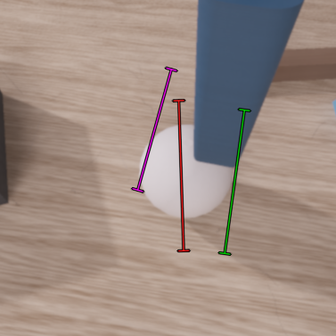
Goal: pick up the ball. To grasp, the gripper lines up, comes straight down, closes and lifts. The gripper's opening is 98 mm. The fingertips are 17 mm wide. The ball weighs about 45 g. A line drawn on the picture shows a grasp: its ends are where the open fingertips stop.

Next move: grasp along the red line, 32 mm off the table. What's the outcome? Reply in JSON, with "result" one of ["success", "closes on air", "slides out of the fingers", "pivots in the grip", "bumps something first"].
{"result": "success"}
